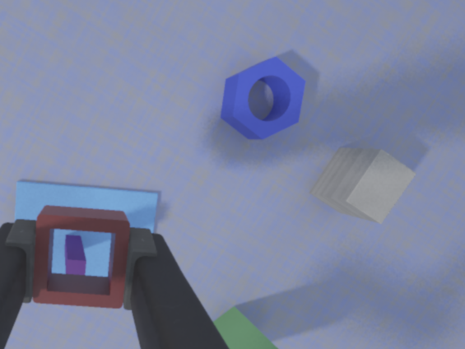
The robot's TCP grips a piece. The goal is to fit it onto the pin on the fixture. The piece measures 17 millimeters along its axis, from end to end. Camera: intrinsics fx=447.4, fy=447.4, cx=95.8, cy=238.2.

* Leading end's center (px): (81, 247)
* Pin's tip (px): (76, 269)
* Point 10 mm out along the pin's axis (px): (77, 276)
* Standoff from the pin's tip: 43.8 mm
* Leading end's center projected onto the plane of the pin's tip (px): (76, 221)
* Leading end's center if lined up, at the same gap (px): (81, 309)
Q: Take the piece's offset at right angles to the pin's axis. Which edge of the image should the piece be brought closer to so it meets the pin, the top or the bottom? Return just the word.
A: bottom
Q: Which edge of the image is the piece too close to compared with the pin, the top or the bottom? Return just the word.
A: top
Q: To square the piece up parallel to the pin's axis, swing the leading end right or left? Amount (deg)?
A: Left, 4°
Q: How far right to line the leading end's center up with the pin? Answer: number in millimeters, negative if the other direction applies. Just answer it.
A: -0.2
